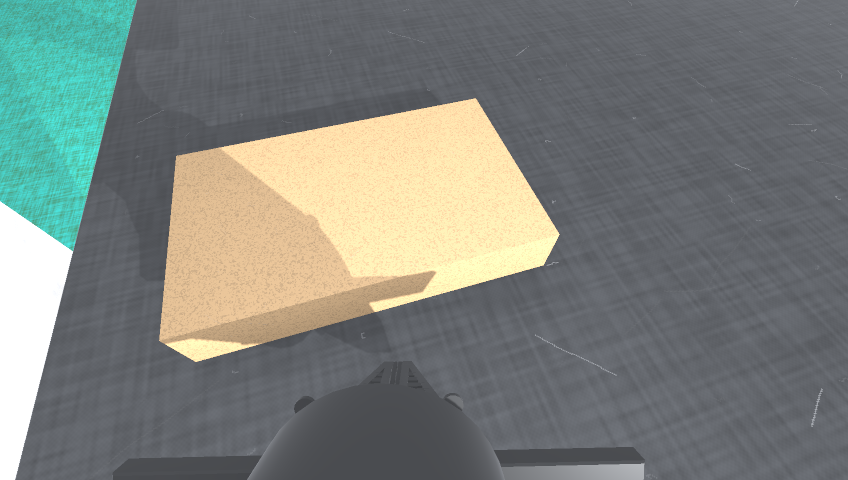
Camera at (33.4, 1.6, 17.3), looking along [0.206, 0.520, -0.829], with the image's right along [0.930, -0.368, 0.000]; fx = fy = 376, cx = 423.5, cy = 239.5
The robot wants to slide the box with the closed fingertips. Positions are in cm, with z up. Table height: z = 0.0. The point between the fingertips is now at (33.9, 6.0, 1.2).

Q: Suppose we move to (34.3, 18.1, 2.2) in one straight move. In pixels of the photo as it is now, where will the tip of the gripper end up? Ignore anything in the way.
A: (332, 159)

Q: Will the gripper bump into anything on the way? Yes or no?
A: Yes

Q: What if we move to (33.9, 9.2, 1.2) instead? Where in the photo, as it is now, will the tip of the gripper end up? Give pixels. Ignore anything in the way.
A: (375, 305)

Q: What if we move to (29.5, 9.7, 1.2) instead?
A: (277, 329)

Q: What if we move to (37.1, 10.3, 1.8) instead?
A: (430, 256)

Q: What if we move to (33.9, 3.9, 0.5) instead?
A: (415, 423)
